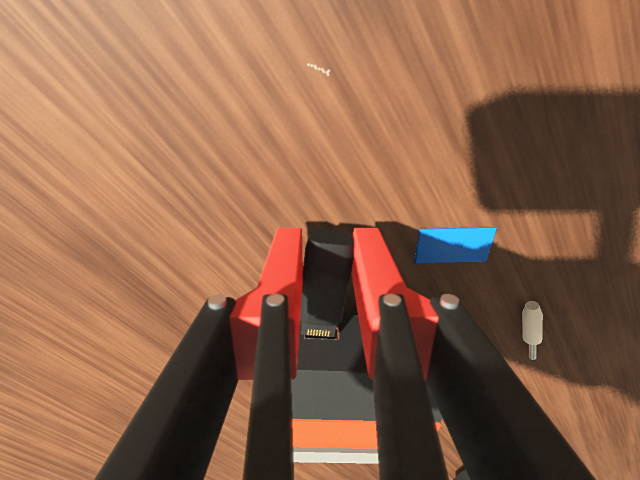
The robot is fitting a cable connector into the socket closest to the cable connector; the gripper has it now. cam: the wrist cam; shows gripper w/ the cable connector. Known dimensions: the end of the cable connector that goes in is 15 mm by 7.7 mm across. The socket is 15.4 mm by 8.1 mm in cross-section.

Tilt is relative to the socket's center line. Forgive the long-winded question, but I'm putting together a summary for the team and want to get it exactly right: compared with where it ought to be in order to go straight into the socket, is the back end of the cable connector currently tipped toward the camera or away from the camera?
Away

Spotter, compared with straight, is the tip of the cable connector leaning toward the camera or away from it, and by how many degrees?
Toward the camera, 3°

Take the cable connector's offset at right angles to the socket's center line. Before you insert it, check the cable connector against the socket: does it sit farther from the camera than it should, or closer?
Closer

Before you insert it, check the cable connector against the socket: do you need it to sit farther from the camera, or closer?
Farther

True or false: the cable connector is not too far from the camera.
True

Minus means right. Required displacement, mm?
-1.9 mm

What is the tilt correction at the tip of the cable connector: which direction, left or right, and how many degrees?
Right, 2°

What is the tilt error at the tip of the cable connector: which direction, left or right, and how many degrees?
Left, 2°
